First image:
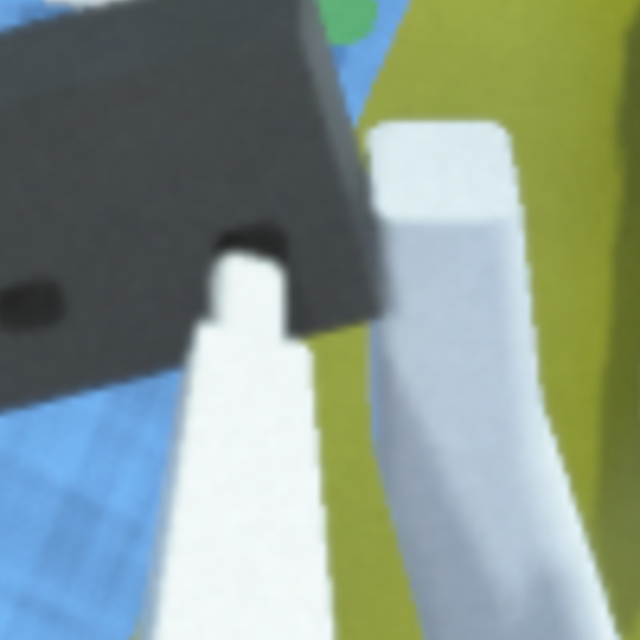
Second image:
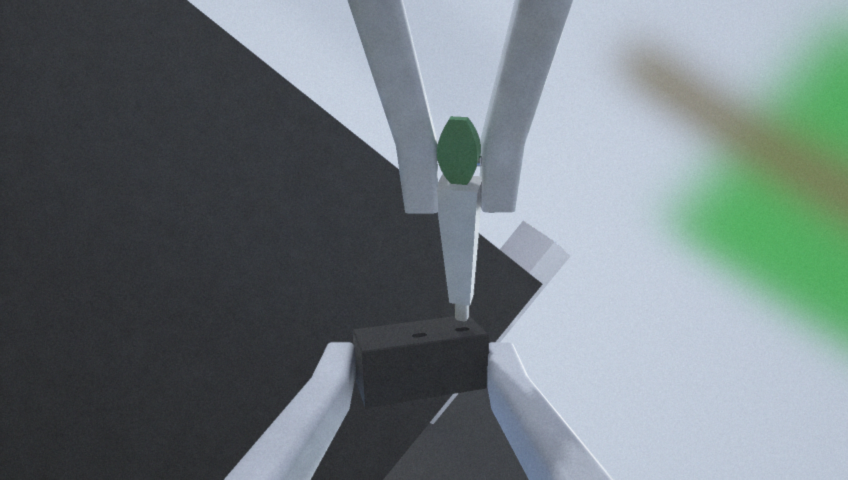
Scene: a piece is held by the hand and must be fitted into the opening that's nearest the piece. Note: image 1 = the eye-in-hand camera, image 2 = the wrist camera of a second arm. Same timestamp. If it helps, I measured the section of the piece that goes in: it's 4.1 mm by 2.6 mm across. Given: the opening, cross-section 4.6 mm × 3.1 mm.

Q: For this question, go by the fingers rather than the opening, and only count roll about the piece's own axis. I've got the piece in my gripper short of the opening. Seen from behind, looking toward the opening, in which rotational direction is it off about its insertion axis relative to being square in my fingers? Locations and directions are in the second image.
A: Clockwise
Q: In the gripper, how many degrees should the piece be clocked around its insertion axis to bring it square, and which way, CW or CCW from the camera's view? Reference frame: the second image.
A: 15° CCW
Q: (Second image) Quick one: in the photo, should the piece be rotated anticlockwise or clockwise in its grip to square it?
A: It should be rotated anticlockwise in its grip.
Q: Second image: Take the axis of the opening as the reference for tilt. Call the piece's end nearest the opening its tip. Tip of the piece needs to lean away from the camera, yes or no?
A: No
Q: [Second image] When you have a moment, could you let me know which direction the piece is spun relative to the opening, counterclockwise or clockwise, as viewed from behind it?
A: Clockwise
